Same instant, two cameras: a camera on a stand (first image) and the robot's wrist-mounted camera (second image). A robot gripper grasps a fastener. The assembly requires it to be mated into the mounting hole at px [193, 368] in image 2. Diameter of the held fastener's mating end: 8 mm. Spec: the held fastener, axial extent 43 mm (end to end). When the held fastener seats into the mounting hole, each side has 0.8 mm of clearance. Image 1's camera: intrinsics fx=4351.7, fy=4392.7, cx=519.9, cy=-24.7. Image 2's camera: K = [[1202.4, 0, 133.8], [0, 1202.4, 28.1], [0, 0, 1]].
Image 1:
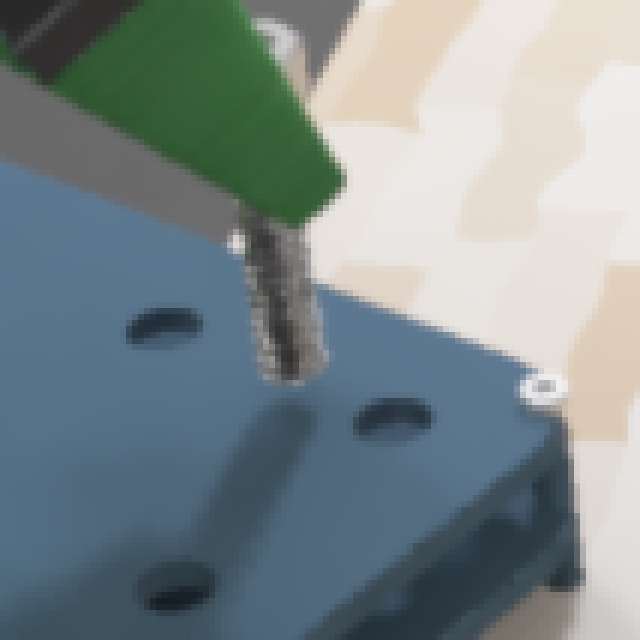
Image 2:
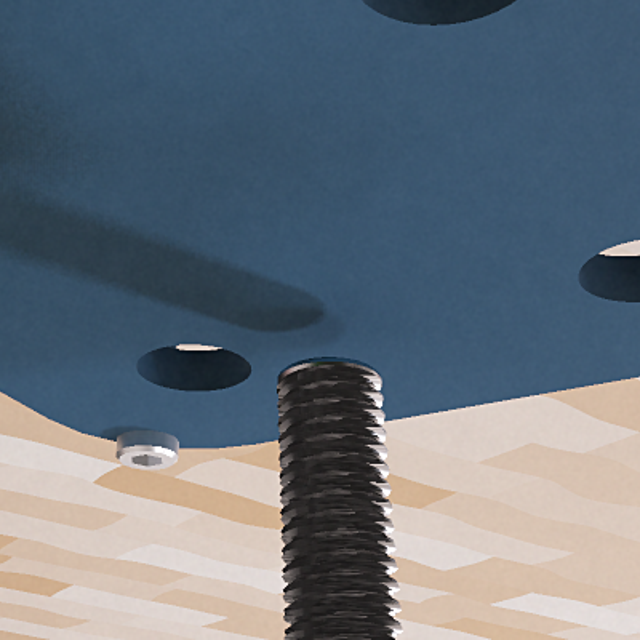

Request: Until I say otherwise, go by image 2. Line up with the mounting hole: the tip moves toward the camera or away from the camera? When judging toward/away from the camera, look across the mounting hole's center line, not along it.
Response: away
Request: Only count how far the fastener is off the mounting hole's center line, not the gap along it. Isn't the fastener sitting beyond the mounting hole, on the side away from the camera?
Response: No
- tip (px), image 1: (293, 367)
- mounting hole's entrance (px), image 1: (392, 421)
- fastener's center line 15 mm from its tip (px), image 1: (277, 259)
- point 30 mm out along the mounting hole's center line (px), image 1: (363, 199)
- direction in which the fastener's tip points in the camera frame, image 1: [0.09, 0.87, 0.48]
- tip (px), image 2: (328, 376)
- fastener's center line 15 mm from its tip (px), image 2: (340, 591)
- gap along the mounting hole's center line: 3.9 mm
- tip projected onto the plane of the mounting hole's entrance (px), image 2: (326, 327)
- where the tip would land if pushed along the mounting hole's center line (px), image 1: (297, 395)
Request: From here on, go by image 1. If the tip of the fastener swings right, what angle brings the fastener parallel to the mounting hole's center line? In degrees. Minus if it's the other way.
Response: 0
